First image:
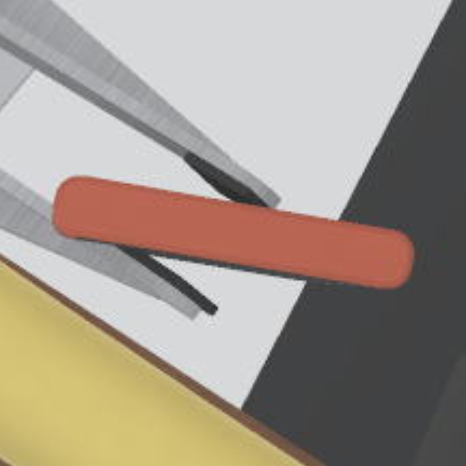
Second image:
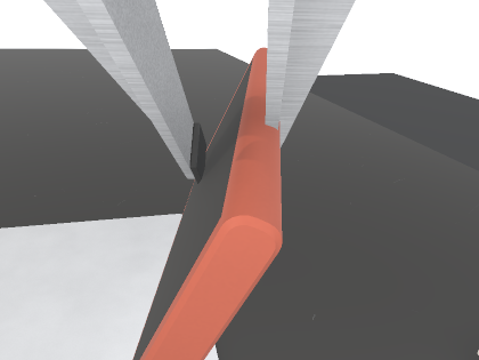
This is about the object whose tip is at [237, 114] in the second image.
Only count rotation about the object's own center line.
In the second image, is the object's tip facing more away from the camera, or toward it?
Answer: away

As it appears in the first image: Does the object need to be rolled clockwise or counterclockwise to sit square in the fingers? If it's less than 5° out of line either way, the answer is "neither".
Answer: clockwise
